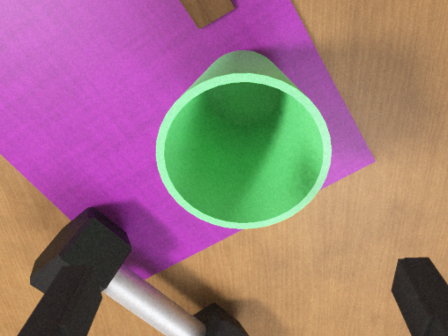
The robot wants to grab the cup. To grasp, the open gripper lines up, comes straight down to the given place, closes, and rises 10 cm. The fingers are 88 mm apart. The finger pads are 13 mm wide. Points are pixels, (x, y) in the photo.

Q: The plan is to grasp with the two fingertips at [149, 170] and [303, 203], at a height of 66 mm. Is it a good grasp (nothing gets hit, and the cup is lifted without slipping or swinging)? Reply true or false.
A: false
